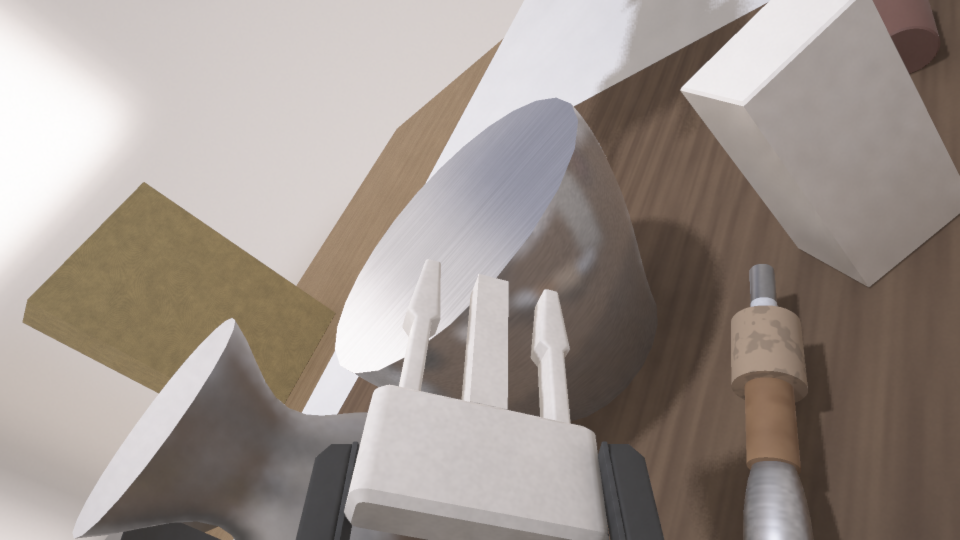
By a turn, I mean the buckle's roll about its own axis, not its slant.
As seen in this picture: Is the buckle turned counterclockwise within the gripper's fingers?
no

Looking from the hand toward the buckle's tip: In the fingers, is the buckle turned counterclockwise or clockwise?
clockwise
